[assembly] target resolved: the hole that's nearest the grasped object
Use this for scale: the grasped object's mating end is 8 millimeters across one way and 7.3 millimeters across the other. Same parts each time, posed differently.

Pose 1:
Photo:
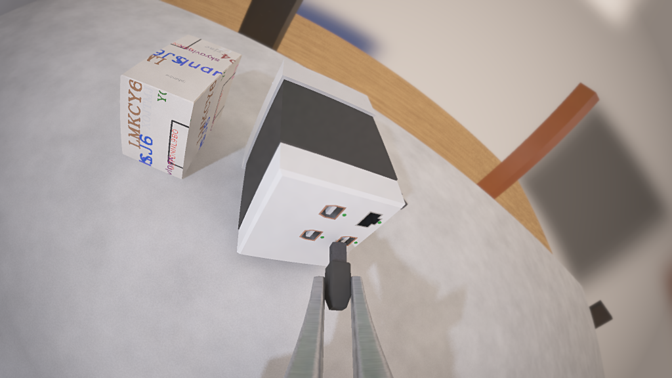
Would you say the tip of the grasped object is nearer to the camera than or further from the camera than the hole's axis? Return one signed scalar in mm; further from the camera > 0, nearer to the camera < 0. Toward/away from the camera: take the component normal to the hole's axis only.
-3.5
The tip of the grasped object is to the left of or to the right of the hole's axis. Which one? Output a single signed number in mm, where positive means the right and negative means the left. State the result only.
-4.7
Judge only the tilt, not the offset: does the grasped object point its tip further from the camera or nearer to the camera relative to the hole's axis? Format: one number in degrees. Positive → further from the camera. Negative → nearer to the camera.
0.8
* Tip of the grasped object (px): x=337, y=245
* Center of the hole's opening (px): x=345, y=240
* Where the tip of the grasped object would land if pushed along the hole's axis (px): x=336, y=239
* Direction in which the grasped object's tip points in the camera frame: [0.00, -0.77, 0.64]
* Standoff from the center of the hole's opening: 3.5 mm

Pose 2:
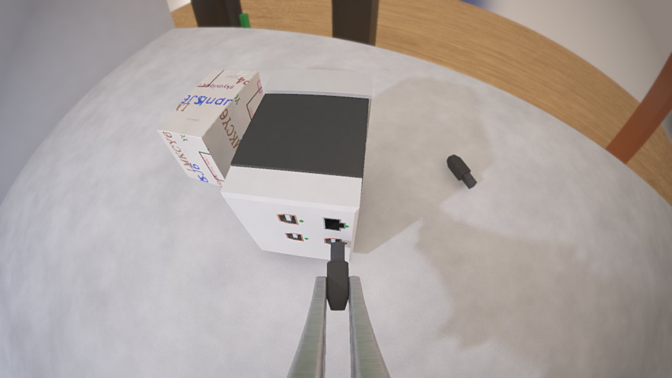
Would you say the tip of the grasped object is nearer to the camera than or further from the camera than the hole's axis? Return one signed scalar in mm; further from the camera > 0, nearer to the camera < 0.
-1.8
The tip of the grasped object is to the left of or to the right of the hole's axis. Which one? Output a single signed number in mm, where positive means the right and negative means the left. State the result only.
2.7
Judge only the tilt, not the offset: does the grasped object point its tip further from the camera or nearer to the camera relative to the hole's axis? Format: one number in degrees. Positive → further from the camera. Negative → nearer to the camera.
6.9
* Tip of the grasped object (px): x=337, y=245
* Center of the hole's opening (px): x=332, y=241
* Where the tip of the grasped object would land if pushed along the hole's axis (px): x=338, y=241
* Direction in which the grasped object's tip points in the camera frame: [0.00, -0.77, 0.64]
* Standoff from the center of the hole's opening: 2.2 mm

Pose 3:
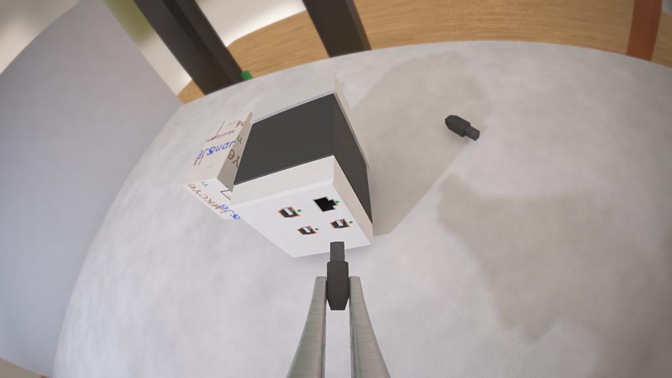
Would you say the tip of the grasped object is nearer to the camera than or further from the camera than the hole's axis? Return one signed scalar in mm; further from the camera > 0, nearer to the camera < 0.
-5.5
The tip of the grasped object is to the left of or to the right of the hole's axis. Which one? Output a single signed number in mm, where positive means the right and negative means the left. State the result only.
-1.7
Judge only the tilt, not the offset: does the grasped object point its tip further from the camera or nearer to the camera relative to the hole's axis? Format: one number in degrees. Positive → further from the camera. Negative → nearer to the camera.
0.0
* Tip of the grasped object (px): x=336, y=244
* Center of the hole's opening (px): x=339, y=224
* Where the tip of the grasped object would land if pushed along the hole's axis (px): x=336, y=219
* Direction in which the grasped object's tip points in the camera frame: [-0.01, -0.79, 0.61]
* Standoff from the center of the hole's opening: 15.4 mm

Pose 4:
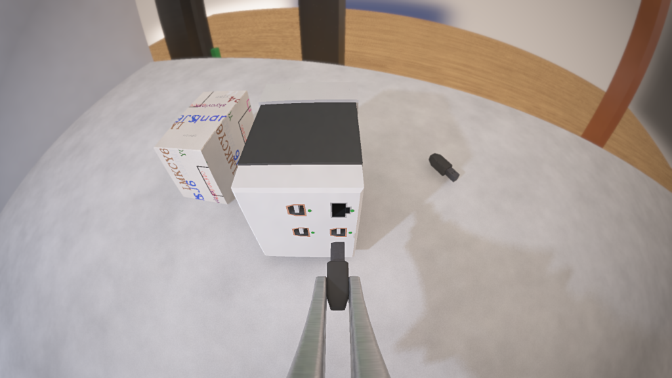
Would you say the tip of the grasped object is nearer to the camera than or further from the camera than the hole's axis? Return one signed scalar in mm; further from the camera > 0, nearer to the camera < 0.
-5.1
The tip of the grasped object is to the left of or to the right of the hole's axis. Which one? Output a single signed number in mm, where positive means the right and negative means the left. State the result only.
-0.5
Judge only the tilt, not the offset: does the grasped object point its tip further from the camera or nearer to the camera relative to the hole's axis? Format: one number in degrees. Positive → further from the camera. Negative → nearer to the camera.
0.0
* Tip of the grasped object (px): x=337, y=245
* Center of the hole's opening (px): x=338, y=232
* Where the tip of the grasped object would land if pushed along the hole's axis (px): x=337, y=227
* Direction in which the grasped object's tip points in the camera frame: [0.00, -0.77, 0.64]
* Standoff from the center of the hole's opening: 10.7 mm
